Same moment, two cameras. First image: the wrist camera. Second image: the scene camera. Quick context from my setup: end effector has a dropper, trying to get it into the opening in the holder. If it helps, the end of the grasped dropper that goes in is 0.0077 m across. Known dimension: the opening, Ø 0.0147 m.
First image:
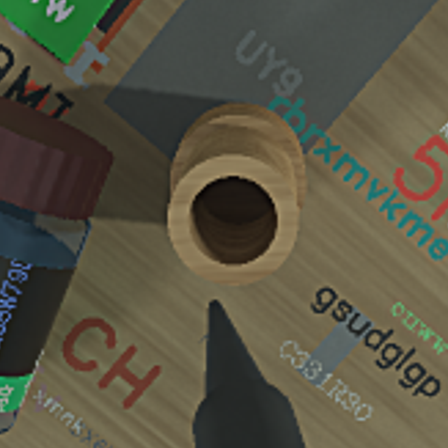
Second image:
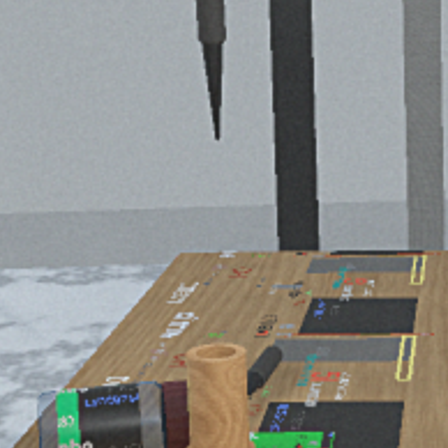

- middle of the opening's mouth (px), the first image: (233, 221)
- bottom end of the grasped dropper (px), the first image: (214, 306)
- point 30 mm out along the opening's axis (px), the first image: (227, 259)
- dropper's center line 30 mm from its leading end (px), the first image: (238, 401)
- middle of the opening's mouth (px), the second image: (216, 352)
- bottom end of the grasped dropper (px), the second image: (217, 140)
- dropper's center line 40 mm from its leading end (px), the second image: (211, 30)
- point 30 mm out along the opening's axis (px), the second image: (212, 272)
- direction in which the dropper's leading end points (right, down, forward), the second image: [0.02, 0.96, 0.28]
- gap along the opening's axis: 78 mm
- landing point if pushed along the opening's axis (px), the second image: (226, 349)
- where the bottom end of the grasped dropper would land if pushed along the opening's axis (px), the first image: (232, 193)
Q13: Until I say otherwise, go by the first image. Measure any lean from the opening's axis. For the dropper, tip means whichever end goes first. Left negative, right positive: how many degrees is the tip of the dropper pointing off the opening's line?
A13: -6°
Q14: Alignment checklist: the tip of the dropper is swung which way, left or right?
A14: left
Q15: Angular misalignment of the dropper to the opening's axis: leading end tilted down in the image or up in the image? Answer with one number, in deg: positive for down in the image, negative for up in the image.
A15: -4
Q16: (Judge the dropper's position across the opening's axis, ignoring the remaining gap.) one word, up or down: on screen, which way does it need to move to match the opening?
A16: down
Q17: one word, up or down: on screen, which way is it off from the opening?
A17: up
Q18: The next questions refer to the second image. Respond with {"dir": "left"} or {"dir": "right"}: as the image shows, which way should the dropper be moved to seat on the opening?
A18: {"dir": "left"}
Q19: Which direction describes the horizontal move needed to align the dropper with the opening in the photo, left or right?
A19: Left
